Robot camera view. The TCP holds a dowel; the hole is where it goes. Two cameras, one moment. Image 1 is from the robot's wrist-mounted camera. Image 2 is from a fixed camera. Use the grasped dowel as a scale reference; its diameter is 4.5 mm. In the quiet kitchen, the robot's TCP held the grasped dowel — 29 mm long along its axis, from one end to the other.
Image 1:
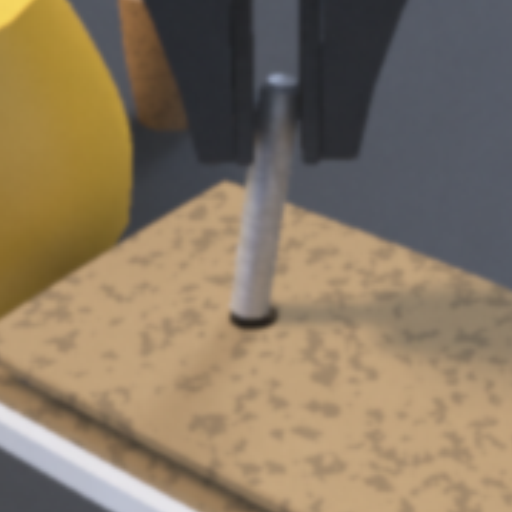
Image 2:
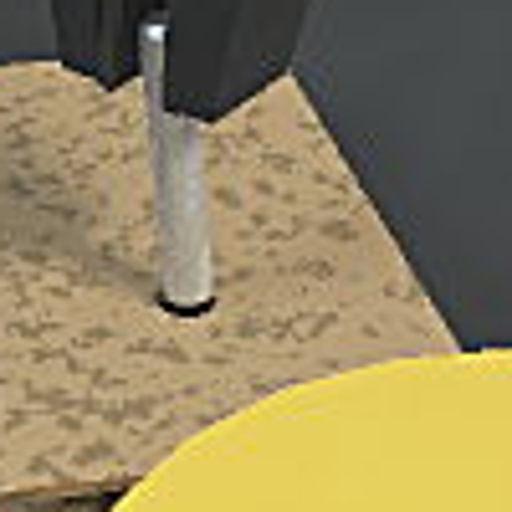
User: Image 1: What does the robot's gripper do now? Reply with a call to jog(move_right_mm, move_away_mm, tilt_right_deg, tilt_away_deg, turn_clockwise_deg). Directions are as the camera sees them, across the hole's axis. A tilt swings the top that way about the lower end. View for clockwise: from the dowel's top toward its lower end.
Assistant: jog(0.5, -0.2, -9, -2, 0)
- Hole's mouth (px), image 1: (254, 316)
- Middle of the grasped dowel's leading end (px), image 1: (249, 312)
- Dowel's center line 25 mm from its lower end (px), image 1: (277, 115)
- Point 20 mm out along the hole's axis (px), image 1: (248, 163)
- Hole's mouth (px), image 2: (185, 299)
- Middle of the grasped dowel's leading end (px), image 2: (189, 298)
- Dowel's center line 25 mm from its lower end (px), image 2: (166, 61)
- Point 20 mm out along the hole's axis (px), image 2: (200, 116)
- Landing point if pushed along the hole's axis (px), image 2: (189, 302)
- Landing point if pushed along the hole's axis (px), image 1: (249, 315)
